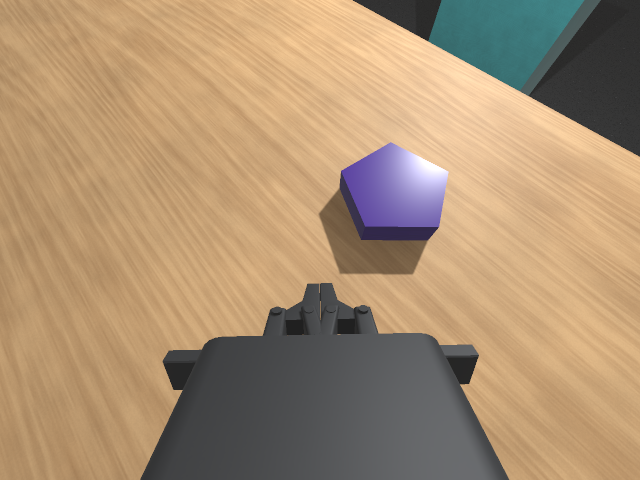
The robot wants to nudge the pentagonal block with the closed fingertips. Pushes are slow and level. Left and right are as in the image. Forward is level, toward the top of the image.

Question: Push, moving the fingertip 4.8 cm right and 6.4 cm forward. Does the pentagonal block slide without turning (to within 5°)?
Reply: Yes.

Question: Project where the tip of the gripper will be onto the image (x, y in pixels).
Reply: (393, 195)

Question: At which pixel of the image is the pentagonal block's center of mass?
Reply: (393, 193)

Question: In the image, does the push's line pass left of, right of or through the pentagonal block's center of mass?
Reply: Through it
